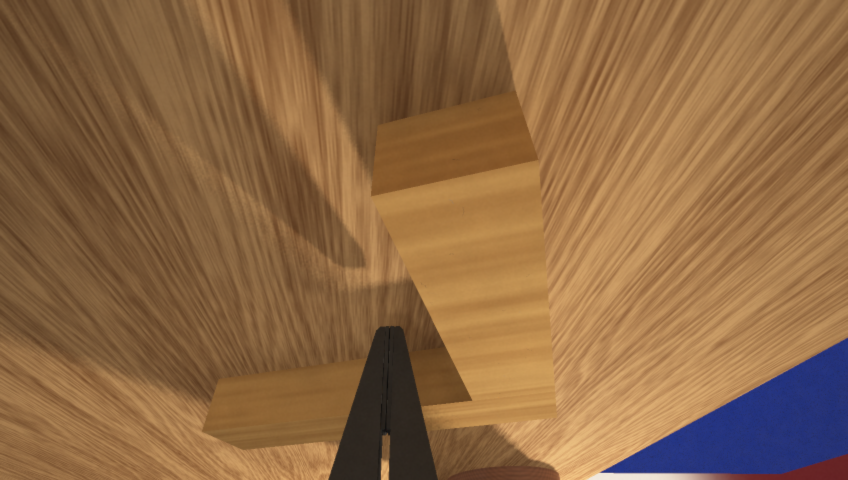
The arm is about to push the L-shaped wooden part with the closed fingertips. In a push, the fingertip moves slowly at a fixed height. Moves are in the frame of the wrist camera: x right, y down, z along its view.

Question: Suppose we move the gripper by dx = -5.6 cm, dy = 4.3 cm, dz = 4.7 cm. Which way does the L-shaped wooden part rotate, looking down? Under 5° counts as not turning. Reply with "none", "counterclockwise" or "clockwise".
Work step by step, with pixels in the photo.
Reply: The push goes from [390, 329] to [265, 407].
In the photo, it goes mostly left.
The center of mass is at [413, 362].
The push's line passes above the center of mass.
Pushing left, above the center of mass, turns it counterclockwise.
Answer: counterclockwise

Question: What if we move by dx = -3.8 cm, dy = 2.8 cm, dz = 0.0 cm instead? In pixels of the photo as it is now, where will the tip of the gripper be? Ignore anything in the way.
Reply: [264, 423]
